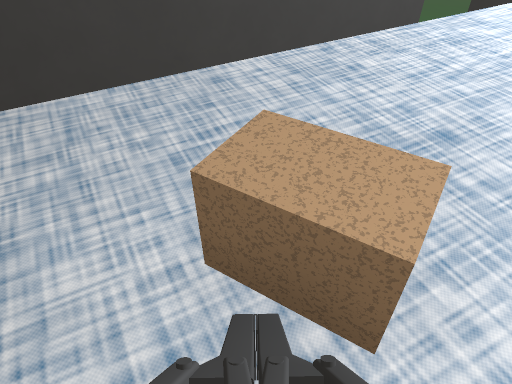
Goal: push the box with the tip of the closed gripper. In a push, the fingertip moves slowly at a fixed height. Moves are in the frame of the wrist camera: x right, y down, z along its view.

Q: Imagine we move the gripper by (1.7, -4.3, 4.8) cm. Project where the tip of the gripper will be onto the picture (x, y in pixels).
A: (286, 224)

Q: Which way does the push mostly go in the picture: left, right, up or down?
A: up

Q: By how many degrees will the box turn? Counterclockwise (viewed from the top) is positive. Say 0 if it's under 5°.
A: -31

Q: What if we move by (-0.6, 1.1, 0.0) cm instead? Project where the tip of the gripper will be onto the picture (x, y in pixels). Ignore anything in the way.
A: (241, 362)

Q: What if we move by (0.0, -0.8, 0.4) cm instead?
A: (255, 314)
